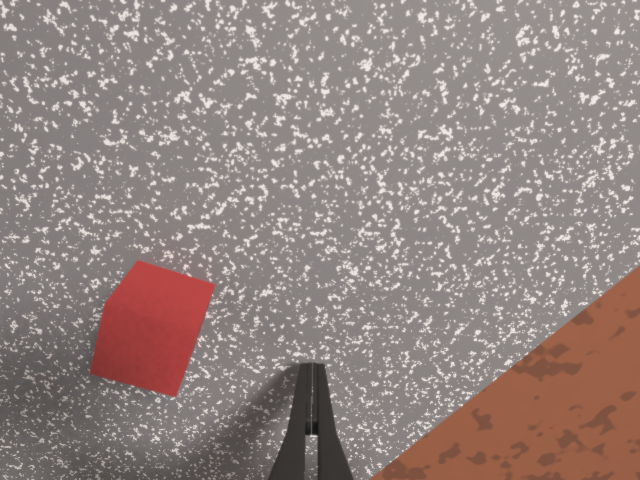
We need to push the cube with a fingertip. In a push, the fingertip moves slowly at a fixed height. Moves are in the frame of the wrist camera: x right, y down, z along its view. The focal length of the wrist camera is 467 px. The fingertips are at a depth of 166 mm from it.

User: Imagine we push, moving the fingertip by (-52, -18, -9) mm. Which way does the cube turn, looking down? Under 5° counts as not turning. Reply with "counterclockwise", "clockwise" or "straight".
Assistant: clockwise
